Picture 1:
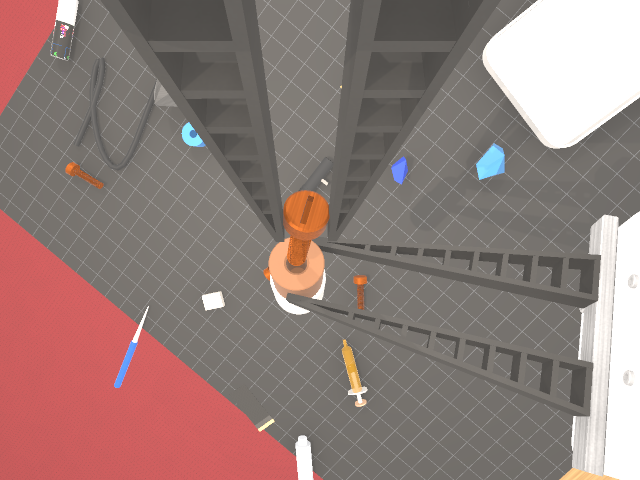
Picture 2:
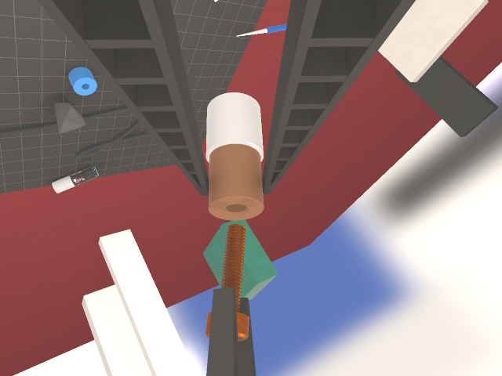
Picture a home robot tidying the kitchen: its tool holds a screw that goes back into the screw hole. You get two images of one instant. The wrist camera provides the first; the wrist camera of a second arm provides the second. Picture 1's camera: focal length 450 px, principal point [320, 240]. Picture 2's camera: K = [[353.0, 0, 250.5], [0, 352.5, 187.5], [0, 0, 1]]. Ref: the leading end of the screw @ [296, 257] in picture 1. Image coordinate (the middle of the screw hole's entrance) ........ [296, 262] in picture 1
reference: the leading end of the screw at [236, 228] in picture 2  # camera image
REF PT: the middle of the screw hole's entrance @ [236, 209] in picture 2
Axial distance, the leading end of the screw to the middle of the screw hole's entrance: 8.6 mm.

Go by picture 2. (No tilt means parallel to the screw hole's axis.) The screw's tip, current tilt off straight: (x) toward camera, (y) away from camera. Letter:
y
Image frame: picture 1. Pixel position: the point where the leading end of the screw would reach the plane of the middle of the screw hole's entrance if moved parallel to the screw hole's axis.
[297, 262]
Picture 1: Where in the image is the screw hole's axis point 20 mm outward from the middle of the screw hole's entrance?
[295, 248]
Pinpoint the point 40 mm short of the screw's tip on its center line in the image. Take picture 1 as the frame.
[306, 214]
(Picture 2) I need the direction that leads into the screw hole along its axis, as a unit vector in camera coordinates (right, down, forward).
[-0.04, -0.88, 0.48]
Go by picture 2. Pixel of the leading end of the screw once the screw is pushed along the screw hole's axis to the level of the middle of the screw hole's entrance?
[236, 209]
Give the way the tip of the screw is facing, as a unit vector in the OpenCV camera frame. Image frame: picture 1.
[-0.13, 0.39, 0.91]
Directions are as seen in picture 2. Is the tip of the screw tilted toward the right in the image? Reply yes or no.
yes
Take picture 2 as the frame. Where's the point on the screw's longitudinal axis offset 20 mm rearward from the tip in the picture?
[232, 274]
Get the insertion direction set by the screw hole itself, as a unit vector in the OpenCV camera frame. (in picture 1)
[-0.02, 0.31, 0.95]
